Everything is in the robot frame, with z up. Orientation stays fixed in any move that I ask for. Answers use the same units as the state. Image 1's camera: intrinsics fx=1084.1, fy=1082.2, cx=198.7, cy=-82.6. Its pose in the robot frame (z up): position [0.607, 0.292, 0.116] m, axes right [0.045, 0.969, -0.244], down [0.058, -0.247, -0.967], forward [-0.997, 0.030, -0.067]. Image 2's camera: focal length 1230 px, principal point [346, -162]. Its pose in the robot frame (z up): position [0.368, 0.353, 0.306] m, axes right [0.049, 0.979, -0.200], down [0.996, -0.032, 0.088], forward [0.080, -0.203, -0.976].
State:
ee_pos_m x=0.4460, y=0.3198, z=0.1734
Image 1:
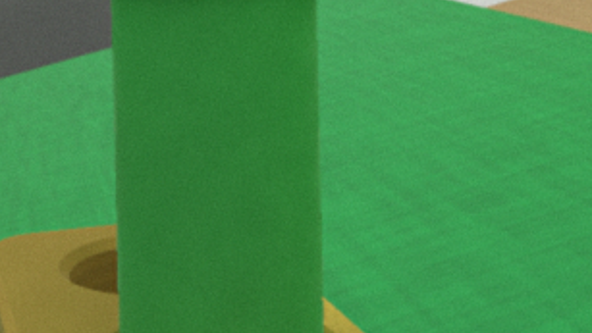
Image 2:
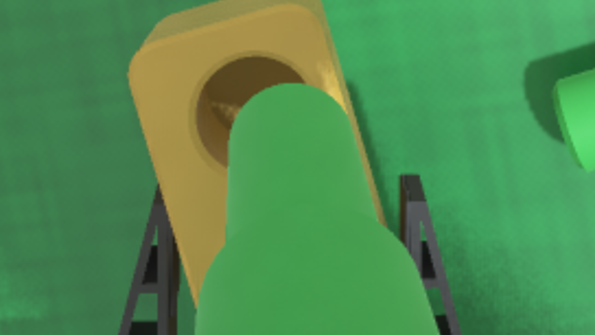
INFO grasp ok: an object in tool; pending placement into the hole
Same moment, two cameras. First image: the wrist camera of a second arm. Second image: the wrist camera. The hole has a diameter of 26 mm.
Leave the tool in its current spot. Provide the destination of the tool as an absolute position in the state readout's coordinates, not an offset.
x=0.4460, y=0.3198, z=0.1734
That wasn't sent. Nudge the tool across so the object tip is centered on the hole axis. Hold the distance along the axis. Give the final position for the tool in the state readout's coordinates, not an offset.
x=0.4465, y=0.3118, z=0.1753
